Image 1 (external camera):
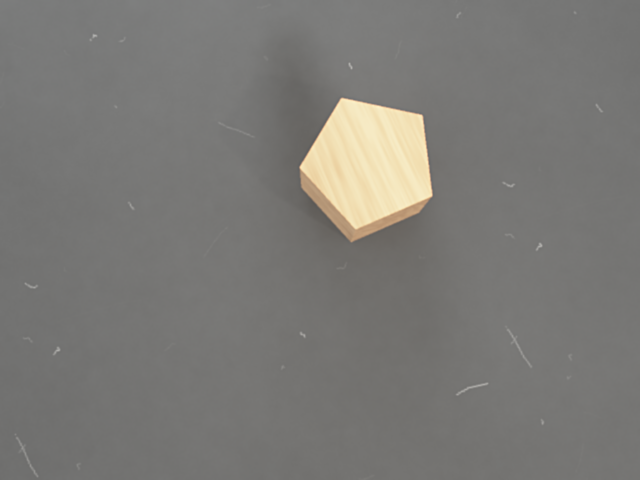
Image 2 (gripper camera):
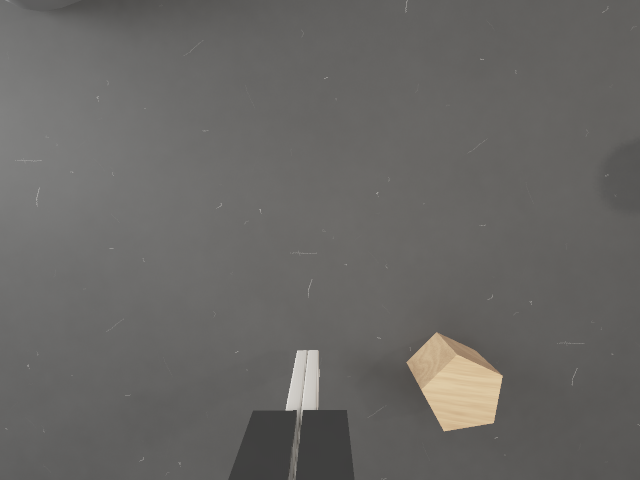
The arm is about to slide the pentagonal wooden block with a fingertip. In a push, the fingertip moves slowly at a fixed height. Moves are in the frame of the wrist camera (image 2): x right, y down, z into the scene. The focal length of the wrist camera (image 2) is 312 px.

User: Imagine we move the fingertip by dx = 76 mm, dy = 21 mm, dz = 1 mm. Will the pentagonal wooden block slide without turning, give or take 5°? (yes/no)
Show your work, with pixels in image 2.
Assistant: The push goes from (308, 361) to (449, 401).
In image 2, it goes mostly right.
The center of mass is at (452, 379).
The push's line passes below the center of mass.
Pushing right, below the center of mass, turns it counterclockwise.
Answer: no

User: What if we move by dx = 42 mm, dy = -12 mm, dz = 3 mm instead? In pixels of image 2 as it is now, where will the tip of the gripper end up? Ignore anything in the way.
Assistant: (385, 338)

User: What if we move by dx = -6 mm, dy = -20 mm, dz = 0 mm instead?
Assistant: (296, 324)
